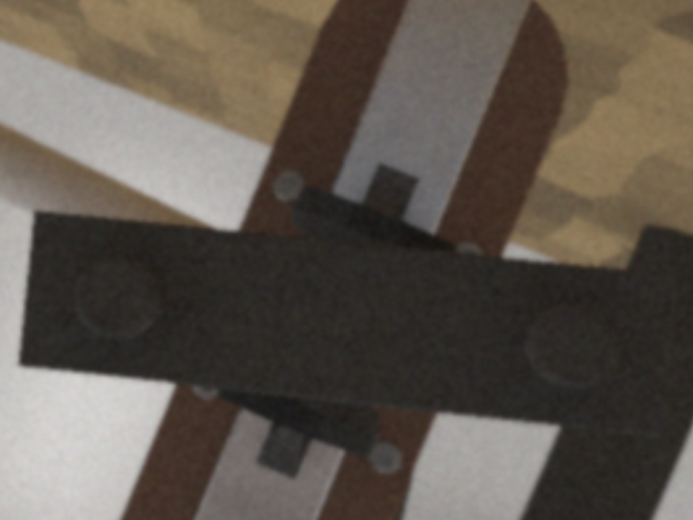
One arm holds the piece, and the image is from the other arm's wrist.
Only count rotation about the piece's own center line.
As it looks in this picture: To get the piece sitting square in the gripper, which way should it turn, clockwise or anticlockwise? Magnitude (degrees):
16 degrees clockwise
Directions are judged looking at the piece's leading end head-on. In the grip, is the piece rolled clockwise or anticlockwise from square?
anticlockwise
